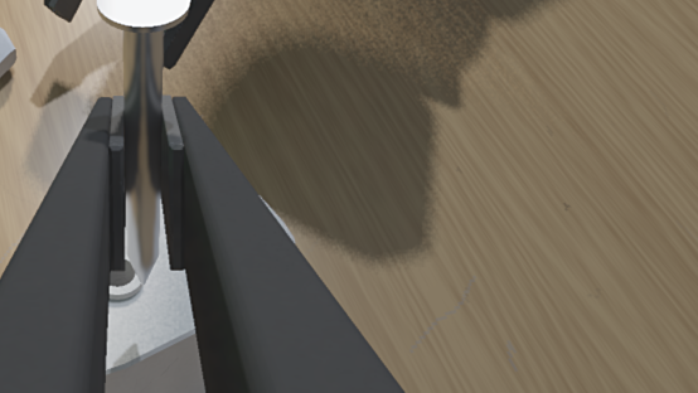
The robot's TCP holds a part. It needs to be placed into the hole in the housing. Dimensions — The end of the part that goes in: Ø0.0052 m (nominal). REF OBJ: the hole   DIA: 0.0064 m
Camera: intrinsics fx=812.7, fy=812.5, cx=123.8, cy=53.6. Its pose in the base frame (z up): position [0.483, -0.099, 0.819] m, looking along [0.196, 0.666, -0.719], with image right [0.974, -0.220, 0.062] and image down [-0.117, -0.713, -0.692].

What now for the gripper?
Shift the part 4.3 mm left and 8.5 mm away from the camera. Then guide it straight in.
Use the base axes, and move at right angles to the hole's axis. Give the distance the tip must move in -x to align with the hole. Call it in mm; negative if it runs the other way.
2.4
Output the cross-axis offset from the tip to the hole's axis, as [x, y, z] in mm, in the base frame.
[-2.4, 9.0, -1.7]
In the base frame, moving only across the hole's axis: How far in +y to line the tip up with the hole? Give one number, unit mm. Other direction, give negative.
9.0
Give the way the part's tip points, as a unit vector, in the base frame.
[0.04, -0.17, -0.98]
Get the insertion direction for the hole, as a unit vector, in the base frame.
[0.05, -0.17, -0.98]
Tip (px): [143, 282]
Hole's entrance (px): [117, 272]
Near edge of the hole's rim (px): [117, 286]
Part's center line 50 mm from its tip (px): [143, 39]
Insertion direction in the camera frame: [0.02, 0.80, 0.60]
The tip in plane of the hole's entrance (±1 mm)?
No
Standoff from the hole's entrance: 7.9 mm
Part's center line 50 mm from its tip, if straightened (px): [140, 39]
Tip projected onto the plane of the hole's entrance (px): [143, 311]
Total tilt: 0°
